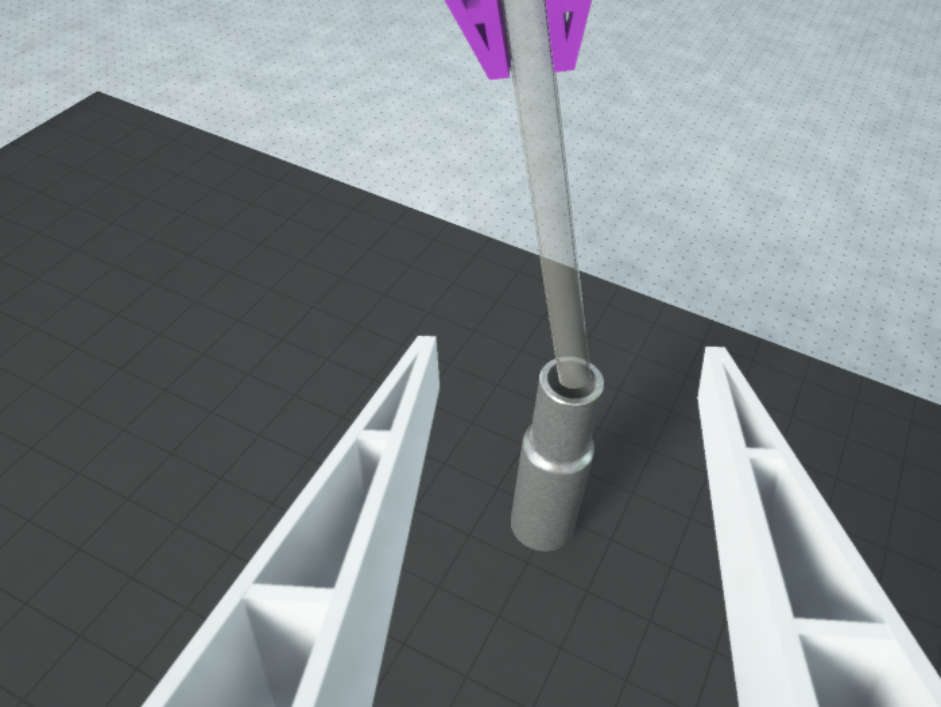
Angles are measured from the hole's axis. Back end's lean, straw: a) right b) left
b
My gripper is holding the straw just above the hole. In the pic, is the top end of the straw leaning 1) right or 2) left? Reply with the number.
2
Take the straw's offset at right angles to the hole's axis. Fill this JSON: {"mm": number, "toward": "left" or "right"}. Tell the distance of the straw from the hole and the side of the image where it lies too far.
{"mm": 0.7, "toward": "right"}
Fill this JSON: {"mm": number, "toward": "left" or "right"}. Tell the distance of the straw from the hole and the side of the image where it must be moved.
{"mm": 0.7, "toward": "left"}
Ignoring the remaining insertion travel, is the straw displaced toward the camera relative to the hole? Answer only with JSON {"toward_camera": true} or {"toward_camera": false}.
{"toward_camera": true}
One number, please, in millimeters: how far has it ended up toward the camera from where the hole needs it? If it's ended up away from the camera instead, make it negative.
+3.2 mm
